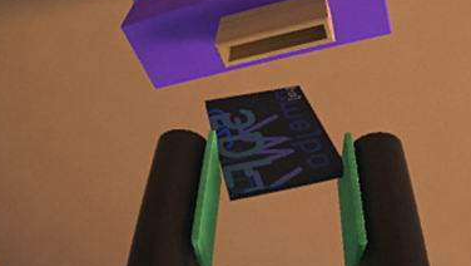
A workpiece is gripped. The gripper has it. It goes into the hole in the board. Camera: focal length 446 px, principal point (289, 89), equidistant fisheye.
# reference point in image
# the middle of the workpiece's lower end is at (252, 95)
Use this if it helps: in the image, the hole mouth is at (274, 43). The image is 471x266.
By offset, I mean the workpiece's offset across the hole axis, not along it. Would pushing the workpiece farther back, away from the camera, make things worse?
Yes
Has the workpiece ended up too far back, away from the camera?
Yes
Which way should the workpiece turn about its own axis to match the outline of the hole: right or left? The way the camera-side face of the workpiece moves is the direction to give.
left
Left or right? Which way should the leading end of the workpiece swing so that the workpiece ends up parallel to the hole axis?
right
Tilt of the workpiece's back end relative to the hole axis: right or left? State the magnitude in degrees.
right, 16 degrees
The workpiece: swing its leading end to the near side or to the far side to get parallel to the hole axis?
near side
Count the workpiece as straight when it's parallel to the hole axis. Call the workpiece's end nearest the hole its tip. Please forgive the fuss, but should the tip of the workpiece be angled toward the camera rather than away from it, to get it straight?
Yes
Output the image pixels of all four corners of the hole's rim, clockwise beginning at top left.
(222, 48), (323, 23), (327, 38), (228, 62)
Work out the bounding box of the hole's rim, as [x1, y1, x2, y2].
[222, 23, 327, 62]
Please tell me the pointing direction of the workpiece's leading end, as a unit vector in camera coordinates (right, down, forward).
[-0.29, -0.53, 0.79]
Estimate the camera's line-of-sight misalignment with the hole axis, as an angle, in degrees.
34 degrees
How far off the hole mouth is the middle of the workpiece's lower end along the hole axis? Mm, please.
9 mm
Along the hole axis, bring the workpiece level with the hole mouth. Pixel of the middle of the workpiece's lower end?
(254, 74)
